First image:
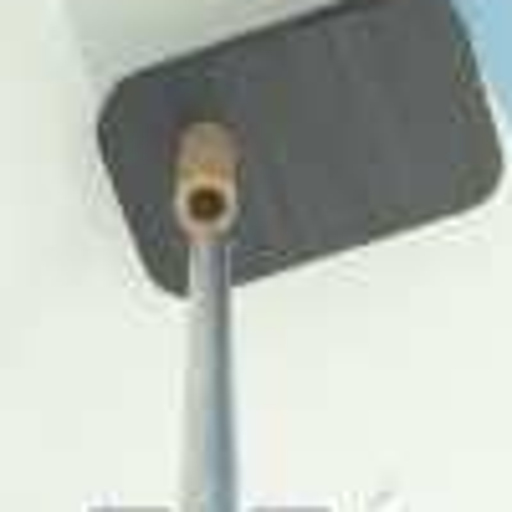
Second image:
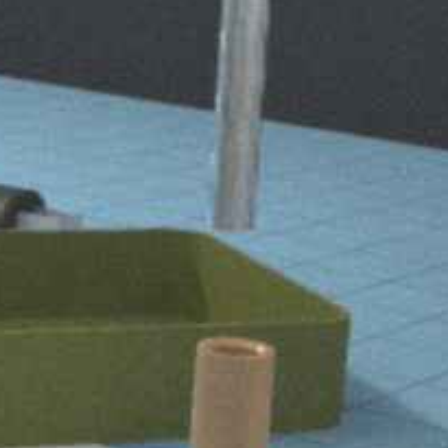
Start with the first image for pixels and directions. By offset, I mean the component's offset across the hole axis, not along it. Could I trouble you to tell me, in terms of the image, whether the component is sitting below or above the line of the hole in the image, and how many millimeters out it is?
Below, 3 mm
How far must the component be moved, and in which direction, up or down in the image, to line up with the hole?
3 mm up
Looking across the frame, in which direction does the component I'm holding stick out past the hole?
To the right.
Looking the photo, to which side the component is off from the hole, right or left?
Right
